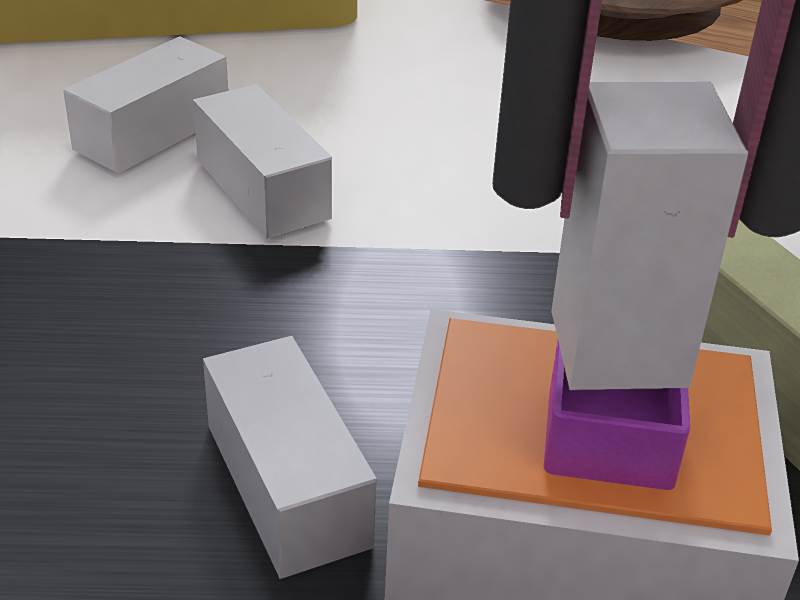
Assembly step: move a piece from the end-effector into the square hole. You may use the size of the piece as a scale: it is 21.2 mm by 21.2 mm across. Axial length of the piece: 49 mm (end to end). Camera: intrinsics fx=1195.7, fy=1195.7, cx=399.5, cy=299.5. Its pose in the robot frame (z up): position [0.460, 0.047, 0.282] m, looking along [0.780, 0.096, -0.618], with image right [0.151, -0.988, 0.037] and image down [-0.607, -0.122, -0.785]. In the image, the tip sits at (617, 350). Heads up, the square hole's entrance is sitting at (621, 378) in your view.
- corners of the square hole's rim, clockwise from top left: (566, 334), (678, 348), (682, 426), (561, 410)
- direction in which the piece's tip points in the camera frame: [-0.03, 0.77, 0.63]
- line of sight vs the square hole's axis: 49°
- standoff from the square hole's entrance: 8.1 mm
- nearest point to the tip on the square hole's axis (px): (628, 345)

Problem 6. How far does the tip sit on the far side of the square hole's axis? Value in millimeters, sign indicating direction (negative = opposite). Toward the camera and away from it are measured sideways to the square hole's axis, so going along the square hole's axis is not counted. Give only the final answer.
-2.0

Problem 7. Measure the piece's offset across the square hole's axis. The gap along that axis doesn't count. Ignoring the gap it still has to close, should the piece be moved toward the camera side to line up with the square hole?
No

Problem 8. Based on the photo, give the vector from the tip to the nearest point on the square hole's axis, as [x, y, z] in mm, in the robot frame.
[1.8, -1.9, 0.0]

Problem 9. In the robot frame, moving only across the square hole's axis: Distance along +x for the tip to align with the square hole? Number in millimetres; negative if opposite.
+1.8

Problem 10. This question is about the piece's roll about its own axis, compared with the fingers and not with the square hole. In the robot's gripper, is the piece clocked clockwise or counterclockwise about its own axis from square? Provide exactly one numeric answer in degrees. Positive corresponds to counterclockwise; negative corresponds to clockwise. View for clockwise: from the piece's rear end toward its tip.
+12

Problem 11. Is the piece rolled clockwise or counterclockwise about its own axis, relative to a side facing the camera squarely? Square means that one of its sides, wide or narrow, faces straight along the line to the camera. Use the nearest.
counterclockwise

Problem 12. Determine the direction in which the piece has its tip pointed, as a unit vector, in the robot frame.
[0.02, -0.01, -1.00]

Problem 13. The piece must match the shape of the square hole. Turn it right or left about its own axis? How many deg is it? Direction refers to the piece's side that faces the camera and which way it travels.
12° left

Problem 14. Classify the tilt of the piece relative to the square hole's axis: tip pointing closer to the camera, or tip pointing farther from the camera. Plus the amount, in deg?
1° farther
